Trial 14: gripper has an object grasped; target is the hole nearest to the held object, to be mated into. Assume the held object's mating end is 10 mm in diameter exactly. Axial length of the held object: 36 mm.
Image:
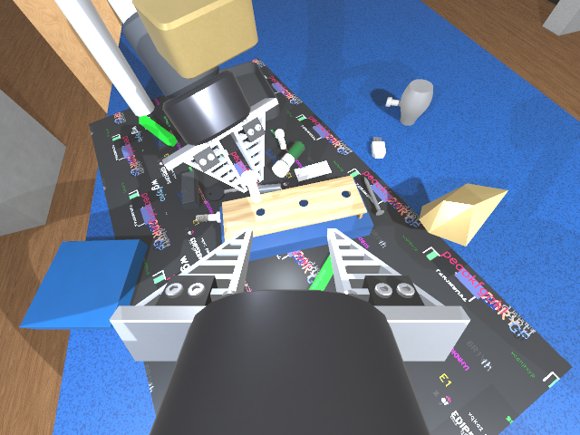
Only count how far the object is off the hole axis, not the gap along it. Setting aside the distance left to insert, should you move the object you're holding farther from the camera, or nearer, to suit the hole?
Farther
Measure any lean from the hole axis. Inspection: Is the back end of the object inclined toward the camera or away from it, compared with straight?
The back end is inclined 10° away from the camera.
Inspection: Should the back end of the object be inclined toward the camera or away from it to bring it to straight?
The back end should be inclined 10° toward the camera.
